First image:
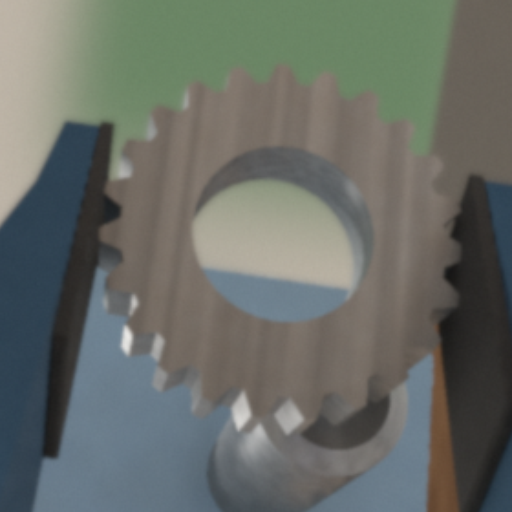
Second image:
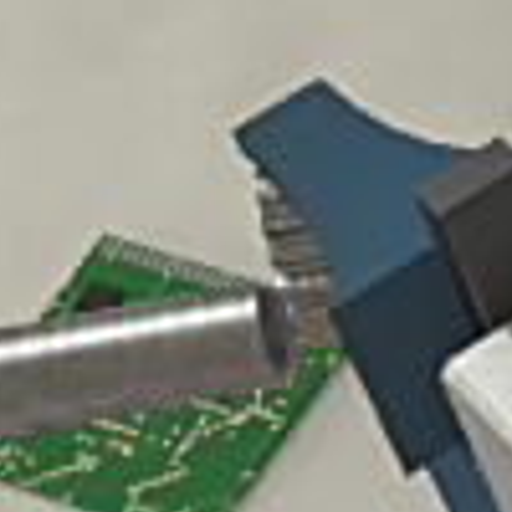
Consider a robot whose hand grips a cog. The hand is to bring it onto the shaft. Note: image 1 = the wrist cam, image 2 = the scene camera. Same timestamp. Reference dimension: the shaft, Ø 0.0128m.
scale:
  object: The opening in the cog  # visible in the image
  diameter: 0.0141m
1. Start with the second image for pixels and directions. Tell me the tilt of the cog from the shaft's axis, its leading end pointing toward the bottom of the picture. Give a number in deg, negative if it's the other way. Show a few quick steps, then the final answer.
Leading end at (287, 231)
10 mm back along its center line: (371, 218)
If it were straight, that would be at (370, 216)
The difference has a component of 1.8 px toward the bottom of the picture
At about 8.5 px/mm, that's 1.8 / 8.5 = 0.2 mm
Its rear end leans asin(0.2 / 10) = 1° that way, so its leading end points toward the top of the picture
Answer: -1
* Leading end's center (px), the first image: (268, 260)
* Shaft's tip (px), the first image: (335, 392)
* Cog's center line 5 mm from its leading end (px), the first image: (277, 243)
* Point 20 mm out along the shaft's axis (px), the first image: (387, 336)
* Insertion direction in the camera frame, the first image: [-0.04, 0.41, 0.91]
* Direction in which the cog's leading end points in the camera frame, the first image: [-0.05, 0.39, 0.92]
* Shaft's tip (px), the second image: (288, 331)
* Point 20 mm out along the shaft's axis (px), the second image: (453, 301)
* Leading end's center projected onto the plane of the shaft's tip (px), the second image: (267, 234)
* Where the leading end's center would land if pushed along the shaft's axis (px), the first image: (265, 268)

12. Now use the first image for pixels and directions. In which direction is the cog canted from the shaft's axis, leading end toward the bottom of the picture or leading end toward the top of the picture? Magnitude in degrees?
1° up

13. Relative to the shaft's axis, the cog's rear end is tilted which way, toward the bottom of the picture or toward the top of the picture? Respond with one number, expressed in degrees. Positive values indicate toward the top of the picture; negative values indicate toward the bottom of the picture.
-1
